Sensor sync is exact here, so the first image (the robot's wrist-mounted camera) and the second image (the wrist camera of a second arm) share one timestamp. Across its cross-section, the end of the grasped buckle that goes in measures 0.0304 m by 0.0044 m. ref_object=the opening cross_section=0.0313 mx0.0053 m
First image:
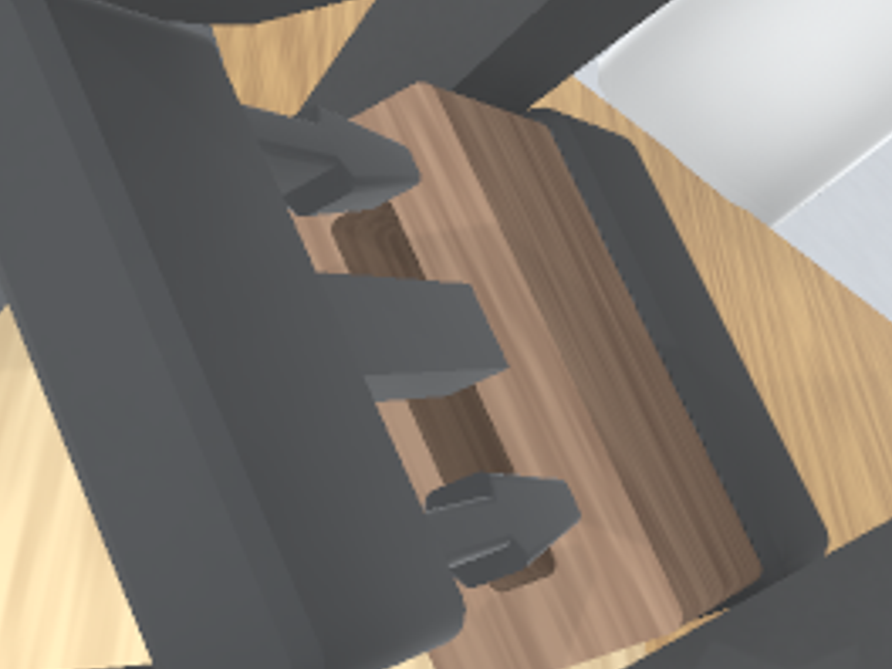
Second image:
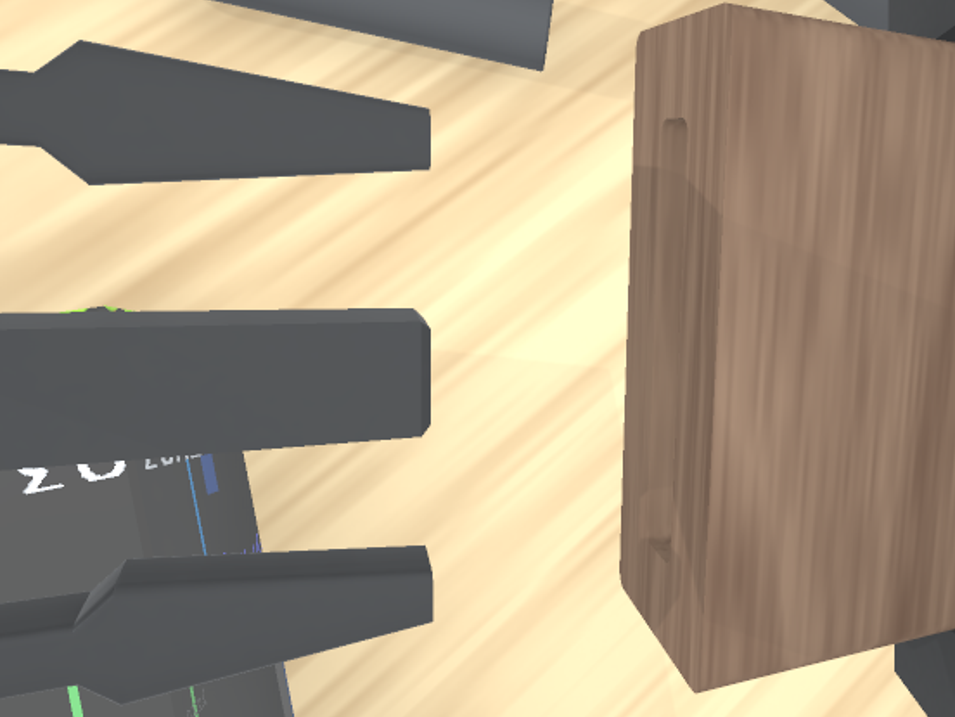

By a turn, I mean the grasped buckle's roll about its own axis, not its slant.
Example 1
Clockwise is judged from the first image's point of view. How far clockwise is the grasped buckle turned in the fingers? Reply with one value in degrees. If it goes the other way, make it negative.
-25
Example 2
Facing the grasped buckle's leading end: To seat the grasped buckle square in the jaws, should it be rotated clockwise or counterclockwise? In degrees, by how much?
counterclockwise, 25°
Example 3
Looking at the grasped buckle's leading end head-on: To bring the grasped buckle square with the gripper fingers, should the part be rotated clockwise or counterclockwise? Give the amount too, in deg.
counterclockwise, 25°
